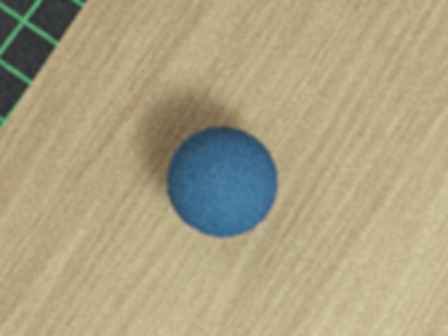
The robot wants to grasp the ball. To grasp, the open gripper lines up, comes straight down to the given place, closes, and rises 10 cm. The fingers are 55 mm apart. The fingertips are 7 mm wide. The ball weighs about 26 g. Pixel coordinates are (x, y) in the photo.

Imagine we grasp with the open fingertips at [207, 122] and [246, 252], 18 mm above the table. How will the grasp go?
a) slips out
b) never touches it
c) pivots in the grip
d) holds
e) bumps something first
d
